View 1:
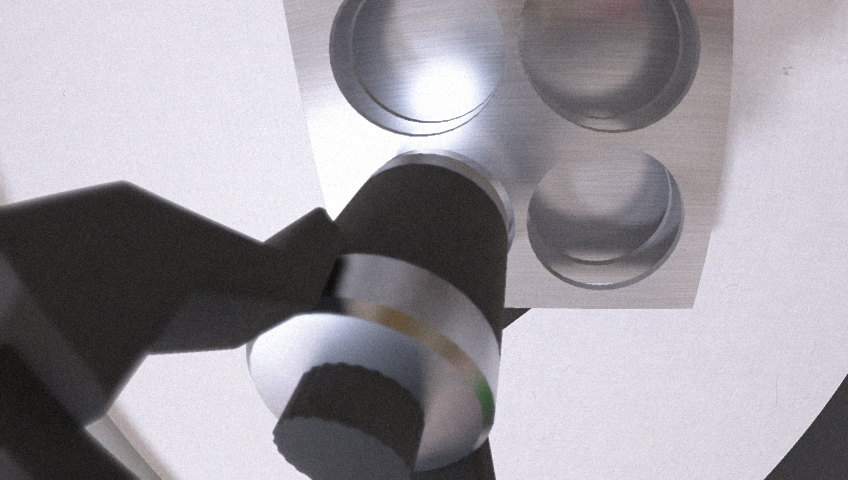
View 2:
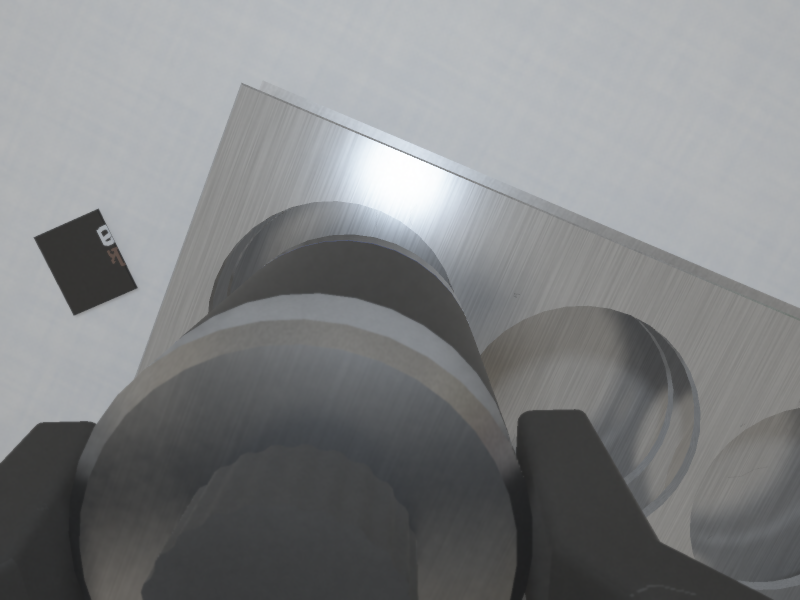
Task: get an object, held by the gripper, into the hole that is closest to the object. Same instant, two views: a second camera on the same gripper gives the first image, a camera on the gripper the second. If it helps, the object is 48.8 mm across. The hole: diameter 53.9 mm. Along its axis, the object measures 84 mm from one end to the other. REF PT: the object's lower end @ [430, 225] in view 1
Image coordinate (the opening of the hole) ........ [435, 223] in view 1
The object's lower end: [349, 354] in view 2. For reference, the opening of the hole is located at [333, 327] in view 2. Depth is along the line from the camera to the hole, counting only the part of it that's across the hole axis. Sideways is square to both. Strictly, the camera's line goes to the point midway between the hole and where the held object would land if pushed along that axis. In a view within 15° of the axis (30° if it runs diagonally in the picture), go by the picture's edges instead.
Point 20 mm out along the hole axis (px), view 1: [422, 255]
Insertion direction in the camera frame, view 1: [0.22, -0.52, 0.83]
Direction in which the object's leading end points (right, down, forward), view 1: [0.18, -0.51, 0.84]
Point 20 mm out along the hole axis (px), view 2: [322, 350]
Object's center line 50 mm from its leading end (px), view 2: [321, 463]
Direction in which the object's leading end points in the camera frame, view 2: [0.01, -0.21, 0.98]
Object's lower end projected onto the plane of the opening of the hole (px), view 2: [353, 341]
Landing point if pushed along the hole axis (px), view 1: [437, 209]

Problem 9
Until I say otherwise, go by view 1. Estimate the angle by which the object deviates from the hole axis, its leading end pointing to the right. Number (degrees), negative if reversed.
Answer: -1.4

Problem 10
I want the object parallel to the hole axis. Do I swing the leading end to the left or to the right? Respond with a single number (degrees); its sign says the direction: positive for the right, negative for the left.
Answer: 1.4

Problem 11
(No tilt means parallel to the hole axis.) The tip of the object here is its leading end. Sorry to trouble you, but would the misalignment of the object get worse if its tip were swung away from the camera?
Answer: Yes

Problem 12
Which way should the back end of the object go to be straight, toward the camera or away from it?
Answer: Away from the camera, by 1.7°.

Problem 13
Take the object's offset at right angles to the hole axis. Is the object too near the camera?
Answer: Yes

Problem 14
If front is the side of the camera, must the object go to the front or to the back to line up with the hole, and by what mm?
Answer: To the back, 5.2 mm.

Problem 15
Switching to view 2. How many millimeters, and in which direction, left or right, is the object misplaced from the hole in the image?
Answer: 4.4 mm, right

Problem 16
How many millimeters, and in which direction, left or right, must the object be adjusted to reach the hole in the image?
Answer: 4.4 mm, left
